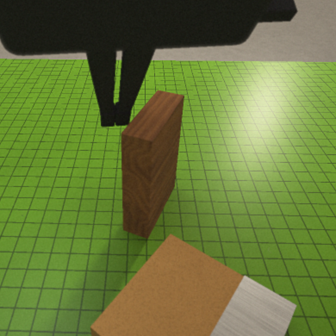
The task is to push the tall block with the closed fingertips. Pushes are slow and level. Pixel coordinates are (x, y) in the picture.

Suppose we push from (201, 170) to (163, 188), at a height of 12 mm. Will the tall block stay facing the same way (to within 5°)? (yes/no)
no
